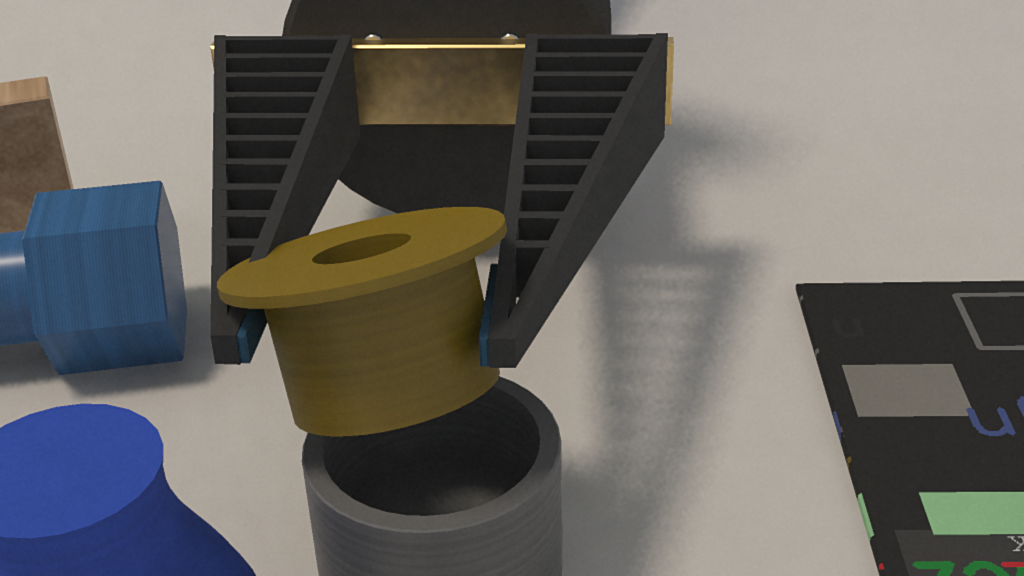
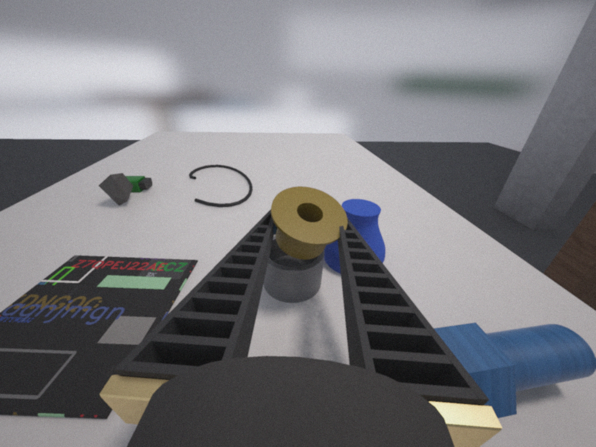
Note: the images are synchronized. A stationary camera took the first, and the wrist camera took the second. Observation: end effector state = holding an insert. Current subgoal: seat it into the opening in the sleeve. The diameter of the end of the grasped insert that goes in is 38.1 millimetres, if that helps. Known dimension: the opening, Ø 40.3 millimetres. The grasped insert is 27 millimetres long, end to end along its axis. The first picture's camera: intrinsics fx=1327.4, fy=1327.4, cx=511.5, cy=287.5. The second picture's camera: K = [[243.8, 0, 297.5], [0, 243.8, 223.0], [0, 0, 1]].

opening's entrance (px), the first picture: (431, 441)
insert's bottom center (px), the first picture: (397, 392)
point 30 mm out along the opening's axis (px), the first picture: (420, 306)
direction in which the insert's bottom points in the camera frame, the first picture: [0.21, 0.95, 0.25]
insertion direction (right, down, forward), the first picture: [0.03, 0.84, 0.54]
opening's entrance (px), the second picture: (293, 249)
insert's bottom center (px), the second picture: (301, 237)
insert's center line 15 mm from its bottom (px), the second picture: (305, 224)
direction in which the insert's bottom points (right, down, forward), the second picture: [-0.21, 0.65, 0.73]
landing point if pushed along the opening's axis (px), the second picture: (300, 249)
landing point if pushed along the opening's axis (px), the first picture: (401, 441)

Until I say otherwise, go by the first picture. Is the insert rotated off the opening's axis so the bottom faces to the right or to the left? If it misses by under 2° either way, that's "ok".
right

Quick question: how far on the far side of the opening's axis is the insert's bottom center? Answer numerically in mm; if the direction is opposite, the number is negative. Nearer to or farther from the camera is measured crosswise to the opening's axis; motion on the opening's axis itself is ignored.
0.9

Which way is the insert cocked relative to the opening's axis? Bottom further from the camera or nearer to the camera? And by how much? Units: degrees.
18° nearer

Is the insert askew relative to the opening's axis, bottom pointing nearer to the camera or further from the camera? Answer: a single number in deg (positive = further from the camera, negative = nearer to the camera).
-18
